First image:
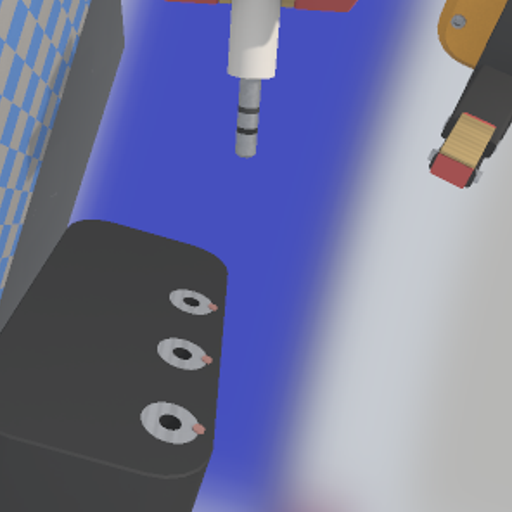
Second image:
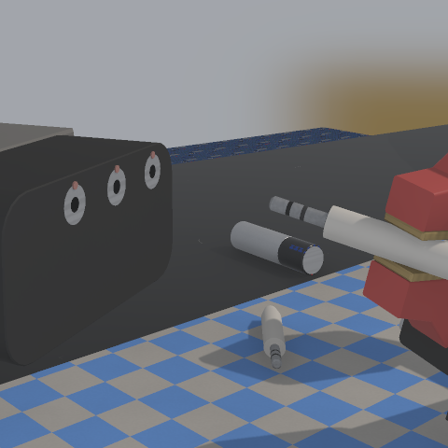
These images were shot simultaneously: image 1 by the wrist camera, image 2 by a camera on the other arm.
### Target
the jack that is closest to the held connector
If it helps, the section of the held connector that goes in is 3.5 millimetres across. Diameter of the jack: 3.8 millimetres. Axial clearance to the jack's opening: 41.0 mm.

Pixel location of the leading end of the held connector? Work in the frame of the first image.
[245, 155]

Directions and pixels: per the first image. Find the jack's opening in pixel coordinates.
[182, 353]

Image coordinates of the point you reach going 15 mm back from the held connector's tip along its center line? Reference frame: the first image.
[251, 67]

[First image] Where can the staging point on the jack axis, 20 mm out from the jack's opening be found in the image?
[211, 261]

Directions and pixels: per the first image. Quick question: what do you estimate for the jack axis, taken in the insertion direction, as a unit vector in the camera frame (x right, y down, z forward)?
[-0.27, 0.91, 0.32]

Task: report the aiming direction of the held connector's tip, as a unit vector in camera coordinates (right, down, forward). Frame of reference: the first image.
[-0.05, 0.94, 0.33]

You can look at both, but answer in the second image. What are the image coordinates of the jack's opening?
[116, 186]

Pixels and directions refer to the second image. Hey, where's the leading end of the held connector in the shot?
[271, 202]

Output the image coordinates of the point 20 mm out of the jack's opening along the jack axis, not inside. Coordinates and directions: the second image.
[187, 194]

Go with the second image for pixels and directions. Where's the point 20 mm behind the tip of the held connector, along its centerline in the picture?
[354, 230]

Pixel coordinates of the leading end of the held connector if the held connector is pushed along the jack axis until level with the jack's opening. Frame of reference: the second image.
[118, 185]

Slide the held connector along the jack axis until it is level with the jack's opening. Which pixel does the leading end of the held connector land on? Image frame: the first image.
[181, 357]

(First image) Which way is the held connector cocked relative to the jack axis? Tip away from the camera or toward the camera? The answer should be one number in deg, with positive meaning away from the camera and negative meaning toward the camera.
2

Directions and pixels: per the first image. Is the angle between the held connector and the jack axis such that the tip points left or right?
right

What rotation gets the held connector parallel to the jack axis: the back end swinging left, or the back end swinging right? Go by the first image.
right

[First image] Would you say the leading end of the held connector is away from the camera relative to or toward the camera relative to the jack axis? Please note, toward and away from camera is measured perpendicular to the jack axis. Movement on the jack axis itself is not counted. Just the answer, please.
toward
